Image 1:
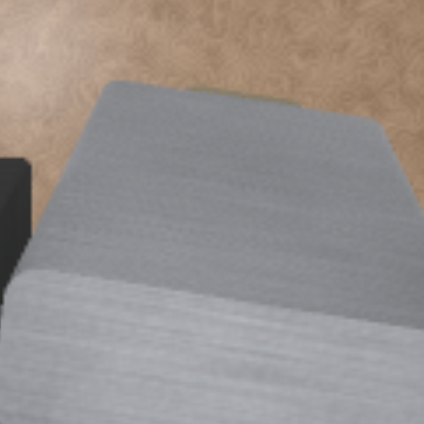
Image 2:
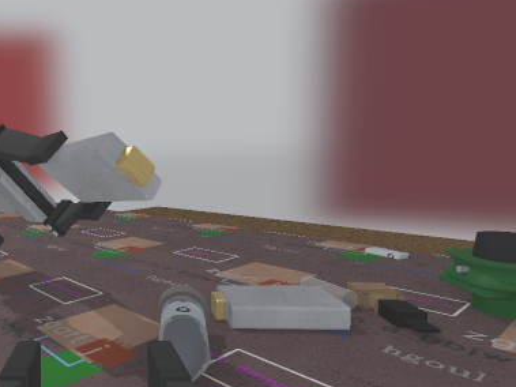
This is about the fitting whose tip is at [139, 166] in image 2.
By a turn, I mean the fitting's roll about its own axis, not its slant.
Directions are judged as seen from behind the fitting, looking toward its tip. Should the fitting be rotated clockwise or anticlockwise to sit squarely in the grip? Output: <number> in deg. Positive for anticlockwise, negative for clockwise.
8.8
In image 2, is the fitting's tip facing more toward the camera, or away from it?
Toward
